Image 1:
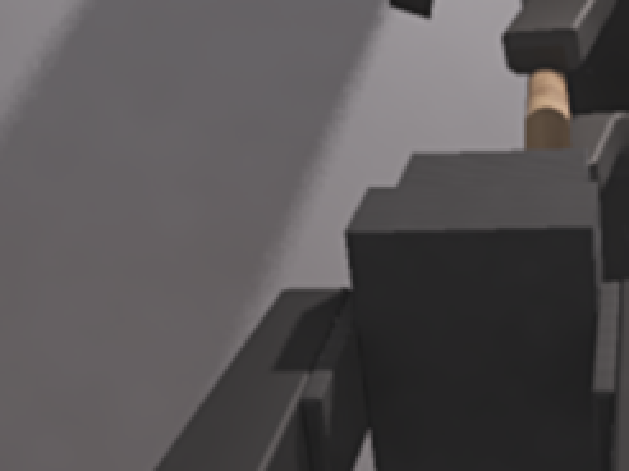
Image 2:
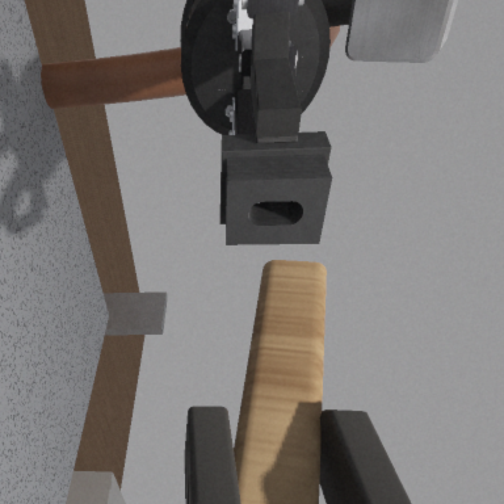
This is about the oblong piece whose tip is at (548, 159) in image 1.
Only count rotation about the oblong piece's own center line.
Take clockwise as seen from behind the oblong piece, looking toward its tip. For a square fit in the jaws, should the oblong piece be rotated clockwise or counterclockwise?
clockwise
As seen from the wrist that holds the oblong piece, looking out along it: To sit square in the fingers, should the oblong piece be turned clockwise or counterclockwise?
clockwise
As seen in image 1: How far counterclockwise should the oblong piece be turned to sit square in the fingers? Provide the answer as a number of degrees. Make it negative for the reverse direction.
7.0
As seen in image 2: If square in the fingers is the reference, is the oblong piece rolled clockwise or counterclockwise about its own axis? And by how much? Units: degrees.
7.0° counterclockwise
